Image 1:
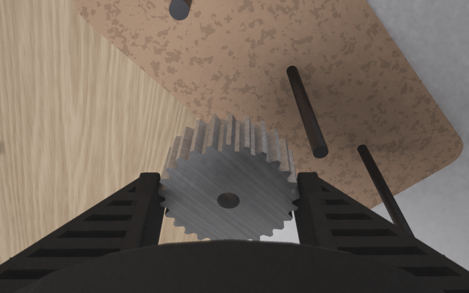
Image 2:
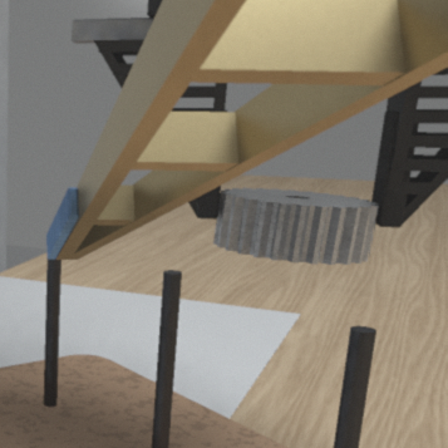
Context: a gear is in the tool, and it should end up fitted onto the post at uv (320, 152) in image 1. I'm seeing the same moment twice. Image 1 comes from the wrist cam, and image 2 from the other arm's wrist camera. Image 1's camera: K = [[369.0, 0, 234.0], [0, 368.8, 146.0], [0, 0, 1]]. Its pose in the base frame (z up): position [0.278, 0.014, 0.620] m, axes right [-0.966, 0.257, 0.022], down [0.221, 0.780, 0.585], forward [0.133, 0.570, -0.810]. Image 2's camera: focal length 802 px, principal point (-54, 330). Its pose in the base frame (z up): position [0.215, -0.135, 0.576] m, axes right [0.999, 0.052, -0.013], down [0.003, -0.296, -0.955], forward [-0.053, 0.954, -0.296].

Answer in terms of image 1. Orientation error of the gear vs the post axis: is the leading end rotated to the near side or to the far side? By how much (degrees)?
near side, 1 degree

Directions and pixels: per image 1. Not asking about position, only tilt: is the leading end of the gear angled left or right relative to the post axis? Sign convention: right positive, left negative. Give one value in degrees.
3

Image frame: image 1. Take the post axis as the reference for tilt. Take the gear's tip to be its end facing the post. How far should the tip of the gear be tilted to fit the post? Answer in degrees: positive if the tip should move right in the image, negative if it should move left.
-3°

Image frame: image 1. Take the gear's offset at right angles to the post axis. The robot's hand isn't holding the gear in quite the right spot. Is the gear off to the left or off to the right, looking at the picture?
It's off to the left.

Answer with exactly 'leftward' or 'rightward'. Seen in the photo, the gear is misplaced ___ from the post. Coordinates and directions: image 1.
leftward

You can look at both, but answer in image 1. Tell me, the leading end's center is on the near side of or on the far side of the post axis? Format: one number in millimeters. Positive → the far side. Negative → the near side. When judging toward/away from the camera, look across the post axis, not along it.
-7.0

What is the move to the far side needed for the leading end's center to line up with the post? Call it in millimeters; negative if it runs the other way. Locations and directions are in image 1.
7.0

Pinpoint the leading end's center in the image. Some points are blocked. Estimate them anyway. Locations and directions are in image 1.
(230, 167)

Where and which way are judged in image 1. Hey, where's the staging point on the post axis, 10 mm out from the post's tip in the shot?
(327, 171)

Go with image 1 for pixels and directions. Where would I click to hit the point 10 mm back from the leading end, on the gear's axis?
(229, 190)

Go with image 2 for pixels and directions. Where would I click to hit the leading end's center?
(288, 249)

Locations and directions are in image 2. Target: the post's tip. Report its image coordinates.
(172, 272)

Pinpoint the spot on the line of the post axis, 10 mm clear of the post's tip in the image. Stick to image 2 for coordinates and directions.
(175, 237)

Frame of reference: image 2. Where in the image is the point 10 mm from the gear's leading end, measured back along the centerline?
(294, 212)

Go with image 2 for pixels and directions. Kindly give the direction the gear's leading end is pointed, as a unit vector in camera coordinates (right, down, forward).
[-0.05, 0.96, 0.29]

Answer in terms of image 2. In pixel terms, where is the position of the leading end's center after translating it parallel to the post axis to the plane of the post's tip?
(285, 278)

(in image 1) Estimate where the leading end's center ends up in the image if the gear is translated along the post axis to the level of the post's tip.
(230, 151)

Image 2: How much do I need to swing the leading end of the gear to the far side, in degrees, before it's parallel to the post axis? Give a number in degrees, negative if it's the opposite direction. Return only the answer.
2

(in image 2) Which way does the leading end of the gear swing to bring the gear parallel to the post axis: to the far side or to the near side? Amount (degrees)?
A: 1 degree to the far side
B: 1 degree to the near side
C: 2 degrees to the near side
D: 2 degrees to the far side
D
